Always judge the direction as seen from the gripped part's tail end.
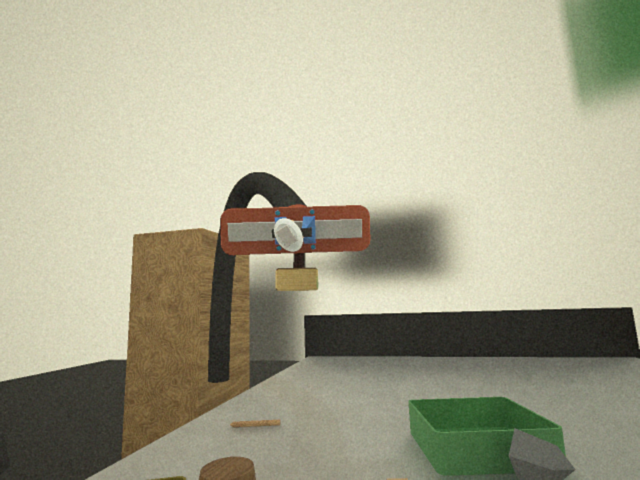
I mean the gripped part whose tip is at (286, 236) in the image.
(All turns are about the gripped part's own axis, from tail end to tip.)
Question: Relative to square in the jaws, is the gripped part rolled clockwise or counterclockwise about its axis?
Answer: Clockwise
